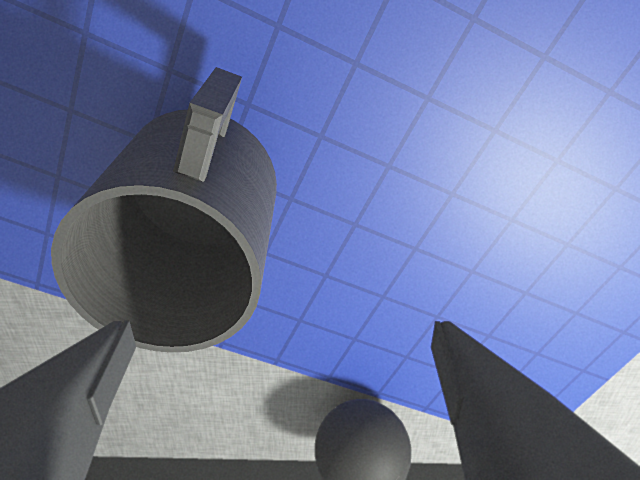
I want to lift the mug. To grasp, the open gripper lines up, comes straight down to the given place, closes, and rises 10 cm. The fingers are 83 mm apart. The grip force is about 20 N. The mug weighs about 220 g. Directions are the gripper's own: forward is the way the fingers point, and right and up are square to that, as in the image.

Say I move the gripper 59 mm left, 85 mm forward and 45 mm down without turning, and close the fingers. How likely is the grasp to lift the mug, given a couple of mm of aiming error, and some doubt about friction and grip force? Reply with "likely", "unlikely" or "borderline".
borderline

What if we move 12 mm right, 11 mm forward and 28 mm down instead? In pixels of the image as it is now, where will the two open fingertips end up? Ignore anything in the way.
(199, 372) and (453, 373)

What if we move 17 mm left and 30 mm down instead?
(99, 405) and (367, 405)

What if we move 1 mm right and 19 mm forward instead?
(155, 291) and (422, 291)

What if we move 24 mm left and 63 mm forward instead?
(122, 220) and (338, 220)

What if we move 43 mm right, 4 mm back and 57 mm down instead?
(292, 471) and (542, 471)
